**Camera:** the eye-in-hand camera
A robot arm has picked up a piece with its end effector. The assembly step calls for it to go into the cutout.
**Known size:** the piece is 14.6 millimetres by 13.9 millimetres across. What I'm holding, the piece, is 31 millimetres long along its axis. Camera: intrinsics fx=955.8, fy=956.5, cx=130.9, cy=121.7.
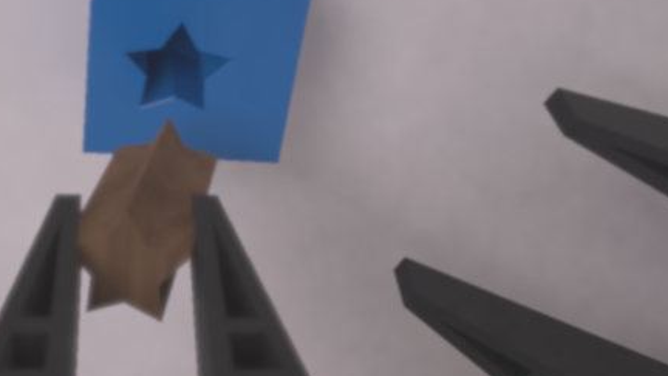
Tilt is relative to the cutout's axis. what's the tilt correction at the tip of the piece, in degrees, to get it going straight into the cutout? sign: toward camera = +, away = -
+14.7°

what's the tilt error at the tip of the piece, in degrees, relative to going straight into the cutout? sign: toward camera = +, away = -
-14.7°

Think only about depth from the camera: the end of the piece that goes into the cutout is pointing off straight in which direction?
Away from the camera

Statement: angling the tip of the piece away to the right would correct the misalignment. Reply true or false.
false

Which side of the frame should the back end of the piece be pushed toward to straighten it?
Right

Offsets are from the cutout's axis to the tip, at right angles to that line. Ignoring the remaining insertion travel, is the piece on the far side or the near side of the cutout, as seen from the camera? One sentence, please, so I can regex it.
It is on the far side.

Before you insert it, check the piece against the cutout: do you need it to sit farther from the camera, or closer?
Closer

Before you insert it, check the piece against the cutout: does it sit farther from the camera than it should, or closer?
Farther

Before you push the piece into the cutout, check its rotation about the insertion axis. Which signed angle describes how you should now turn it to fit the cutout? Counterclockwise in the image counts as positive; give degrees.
-3.7°

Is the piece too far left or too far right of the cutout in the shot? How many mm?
Left, 2.4 mm
